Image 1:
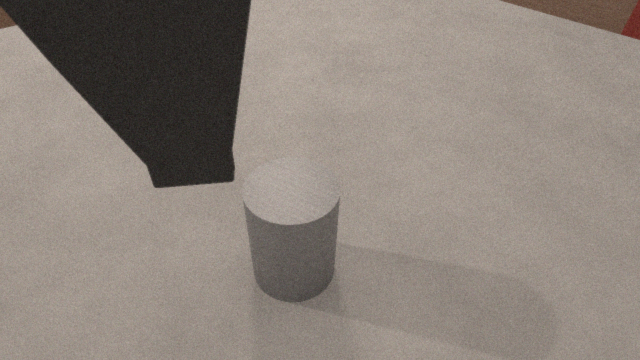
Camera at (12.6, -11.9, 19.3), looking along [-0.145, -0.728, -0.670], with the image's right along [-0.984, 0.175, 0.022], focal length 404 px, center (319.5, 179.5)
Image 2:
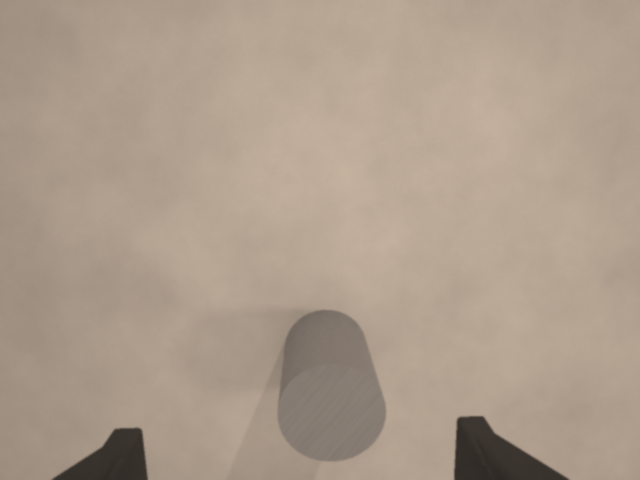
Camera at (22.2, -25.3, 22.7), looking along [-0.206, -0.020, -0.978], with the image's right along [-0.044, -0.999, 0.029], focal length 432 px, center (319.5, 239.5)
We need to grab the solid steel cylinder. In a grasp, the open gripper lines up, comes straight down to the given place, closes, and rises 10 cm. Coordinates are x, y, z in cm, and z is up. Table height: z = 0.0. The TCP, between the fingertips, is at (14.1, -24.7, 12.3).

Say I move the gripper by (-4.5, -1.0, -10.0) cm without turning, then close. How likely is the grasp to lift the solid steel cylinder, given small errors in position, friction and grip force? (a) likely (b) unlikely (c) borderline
a

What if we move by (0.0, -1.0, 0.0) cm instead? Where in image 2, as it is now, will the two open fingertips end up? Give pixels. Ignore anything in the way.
(184, 457) and (491, 446)

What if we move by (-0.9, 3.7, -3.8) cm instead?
(84, 412) and (318, 404)
